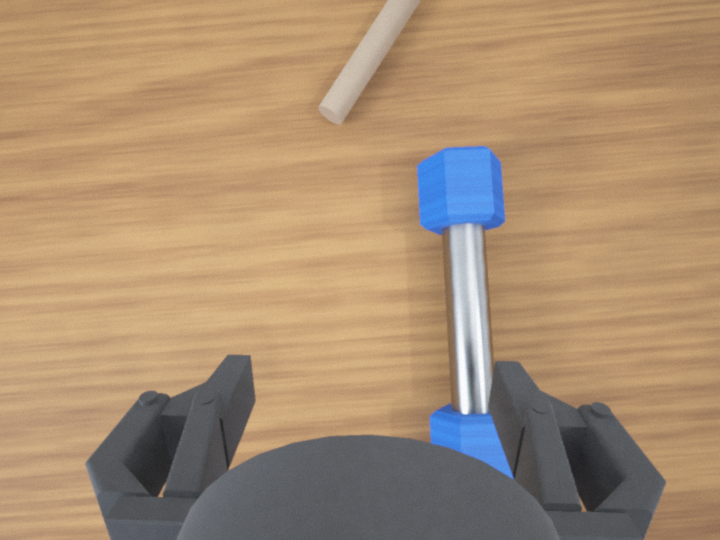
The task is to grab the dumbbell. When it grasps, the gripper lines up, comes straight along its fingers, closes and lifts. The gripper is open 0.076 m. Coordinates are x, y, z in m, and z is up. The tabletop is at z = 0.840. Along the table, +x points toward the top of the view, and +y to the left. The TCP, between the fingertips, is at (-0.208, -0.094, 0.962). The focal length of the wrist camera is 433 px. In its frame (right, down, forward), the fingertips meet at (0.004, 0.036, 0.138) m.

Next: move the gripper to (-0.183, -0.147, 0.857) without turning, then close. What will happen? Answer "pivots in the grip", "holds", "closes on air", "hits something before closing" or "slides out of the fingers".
holds

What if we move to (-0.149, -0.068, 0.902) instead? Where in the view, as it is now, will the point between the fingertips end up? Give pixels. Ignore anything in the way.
(315, 237)

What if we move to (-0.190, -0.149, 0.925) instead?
(506, 323)

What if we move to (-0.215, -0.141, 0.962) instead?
(519, 405)

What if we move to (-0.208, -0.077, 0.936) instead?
(327, 372)

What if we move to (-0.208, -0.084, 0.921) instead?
(347, 367)

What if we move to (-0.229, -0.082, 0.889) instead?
(346, 405)

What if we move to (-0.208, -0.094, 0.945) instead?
(370, 375)

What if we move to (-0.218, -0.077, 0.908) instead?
(332, 386)
